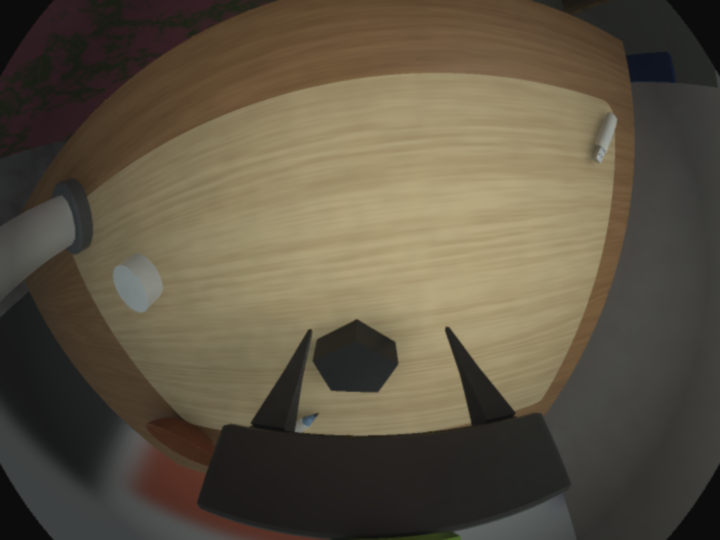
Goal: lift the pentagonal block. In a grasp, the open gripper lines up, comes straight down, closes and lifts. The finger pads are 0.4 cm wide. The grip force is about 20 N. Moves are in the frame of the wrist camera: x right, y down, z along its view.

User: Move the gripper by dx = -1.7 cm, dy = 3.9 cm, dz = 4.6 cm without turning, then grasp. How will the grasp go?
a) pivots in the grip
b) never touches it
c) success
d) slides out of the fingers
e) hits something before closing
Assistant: c
